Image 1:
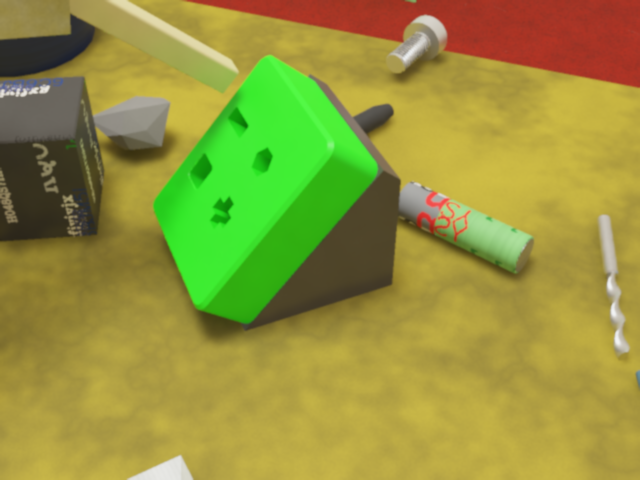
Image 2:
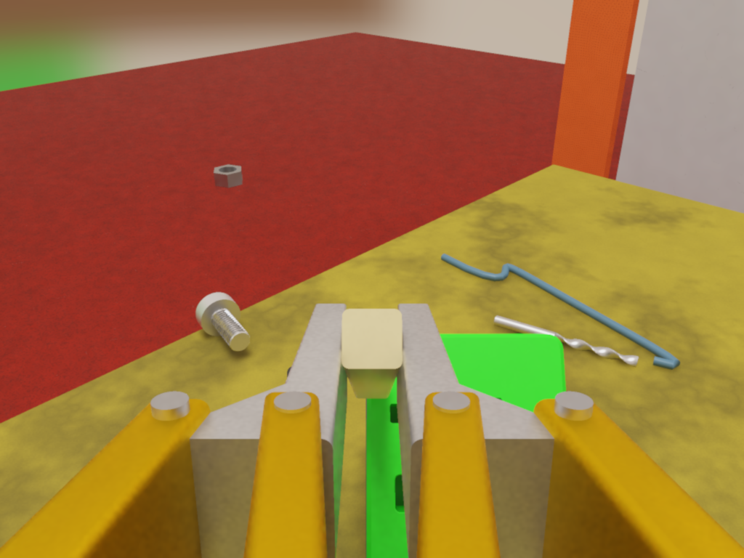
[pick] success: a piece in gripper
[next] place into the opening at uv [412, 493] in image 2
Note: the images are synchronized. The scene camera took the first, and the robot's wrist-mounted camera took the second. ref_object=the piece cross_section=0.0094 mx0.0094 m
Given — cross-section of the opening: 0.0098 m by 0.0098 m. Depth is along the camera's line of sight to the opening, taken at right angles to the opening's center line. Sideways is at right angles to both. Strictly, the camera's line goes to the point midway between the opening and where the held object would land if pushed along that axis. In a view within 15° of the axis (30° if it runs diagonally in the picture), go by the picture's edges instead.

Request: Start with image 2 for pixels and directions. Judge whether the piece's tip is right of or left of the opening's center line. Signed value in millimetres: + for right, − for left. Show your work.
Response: Tip at (371, 381), opening at (412, 493)
Gap along the axis ≈ 6.9 mm
Pushed straight in, it lands at (372, 383)
Its miss has a component of 40.0 px left
Scale that way ≈ 3.56 px/mm
Offset = 40.0 / 3.56 = 11.2 mm
Final answer: -11.2
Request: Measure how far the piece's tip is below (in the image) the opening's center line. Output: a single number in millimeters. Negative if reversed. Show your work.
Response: Tip at (371, 381), opening at (412, 493)
Gap along the axis ≈ 6.9 mm
Pushed straight in, it lands at (372, 383)
Its miss has a component of 110.4 px up in the image
Scale that way ≈ 3.66 px/mm
Offset = 110.4 / 3.66 = 30.2 mm
Final answer: -30.2
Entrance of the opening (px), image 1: (200, 171)
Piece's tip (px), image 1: (226, 76)
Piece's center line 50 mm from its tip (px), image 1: (97, 5)
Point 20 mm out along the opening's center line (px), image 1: (152, 150)
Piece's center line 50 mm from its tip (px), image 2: (371, 361)
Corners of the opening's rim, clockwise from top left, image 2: (394, 475), (430, 475), (430, 512), (395, 512)
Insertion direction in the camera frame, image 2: [0.00, 0.23, 0.97]
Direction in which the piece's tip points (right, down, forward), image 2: [0.00, 0.23, 0.97]
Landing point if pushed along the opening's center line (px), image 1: (241, 85)
